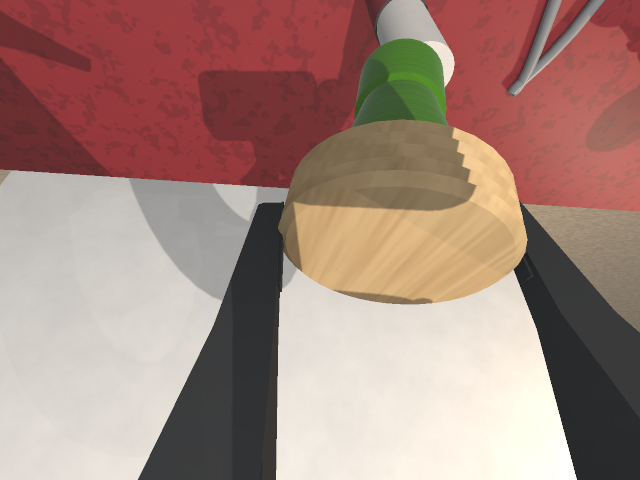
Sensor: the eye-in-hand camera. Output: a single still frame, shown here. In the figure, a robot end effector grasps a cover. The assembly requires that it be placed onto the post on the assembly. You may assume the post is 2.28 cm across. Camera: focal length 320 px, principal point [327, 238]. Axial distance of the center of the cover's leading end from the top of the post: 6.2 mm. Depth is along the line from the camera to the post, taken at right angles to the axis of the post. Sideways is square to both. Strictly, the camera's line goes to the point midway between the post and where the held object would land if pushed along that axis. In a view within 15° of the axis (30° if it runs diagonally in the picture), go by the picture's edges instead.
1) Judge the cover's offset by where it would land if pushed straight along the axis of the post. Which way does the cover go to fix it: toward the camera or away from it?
Away from the camera, 5.6 mm.
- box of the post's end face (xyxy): [392, 41, 454, 101]
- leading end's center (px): [400, 81]
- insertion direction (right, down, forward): [-0.05, -0.81, 0.58]
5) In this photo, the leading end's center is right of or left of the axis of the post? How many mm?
8.1 mm left
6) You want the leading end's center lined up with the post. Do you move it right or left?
right
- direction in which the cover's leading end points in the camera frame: [0.15, -0.83, 0.54]
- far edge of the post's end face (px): [431, 97]
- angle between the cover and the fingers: 12 degrees
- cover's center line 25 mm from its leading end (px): [398, 125]
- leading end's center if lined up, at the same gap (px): [426, 82]
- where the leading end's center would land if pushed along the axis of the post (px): [397, 72]
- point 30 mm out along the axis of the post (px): [443, 121]
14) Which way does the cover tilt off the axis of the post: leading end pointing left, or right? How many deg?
11 degrees right
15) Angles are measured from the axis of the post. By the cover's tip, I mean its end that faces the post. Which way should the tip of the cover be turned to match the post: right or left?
Left
